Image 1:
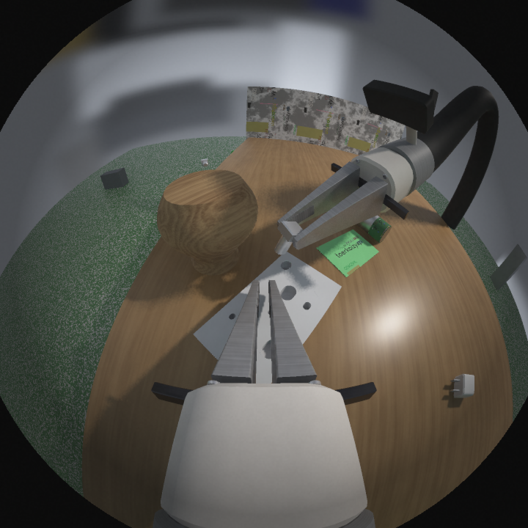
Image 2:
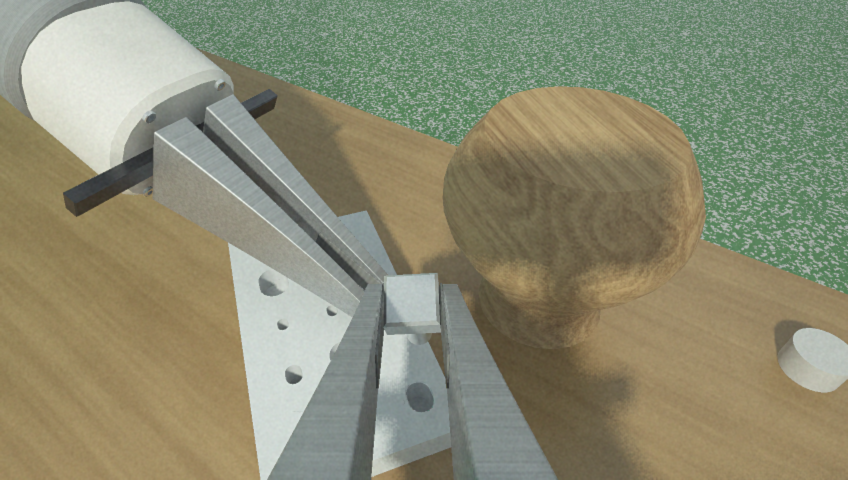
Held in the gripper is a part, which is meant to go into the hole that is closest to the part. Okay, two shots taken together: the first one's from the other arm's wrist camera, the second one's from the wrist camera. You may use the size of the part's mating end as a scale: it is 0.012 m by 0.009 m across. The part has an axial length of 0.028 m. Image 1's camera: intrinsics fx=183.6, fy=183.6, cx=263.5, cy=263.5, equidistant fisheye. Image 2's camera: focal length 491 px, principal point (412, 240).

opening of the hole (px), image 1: (285, 265)
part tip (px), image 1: (279, 251)
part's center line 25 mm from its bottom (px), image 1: (292, 230)
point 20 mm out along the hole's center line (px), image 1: (289, 251)
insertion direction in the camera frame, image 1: [-0.05, 0.64, 0.76]
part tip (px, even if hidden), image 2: (419, 328)
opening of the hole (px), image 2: (419, 396)
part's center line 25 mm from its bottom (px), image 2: (412, 302)
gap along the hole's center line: 26.0 mm
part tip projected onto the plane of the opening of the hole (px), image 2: (418, 369)
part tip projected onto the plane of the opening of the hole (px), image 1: (276, 269)
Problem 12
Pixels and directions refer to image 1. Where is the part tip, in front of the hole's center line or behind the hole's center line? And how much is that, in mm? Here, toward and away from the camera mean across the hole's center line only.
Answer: in front, 7.9 mm
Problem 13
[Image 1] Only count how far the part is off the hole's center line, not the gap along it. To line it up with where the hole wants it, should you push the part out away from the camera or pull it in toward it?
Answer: Push out
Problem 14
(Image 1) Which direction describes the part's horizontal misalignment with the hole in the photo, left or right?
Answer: Left
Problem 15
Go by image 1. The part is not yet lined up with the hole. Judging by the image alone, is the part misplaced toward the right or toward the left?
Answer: Toward the left
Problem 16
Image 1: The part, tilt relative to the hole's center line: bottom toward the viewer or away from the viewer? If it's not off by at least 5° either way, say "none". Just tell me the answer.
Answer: toward
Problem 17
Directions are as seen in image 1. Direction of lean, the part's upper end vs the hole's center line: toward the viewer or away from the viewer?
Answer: away
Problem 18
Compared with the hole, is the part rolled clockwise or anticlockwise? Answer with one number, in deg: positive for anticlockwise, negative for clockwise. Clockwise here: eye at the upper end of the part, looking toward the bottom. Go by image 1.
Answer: -20
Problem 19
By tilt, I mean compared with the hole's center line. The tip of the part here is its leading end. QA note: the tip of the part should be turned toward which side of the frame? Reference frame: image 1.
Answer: Right
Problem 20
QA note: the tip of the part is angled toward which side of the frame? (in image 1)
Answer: Left
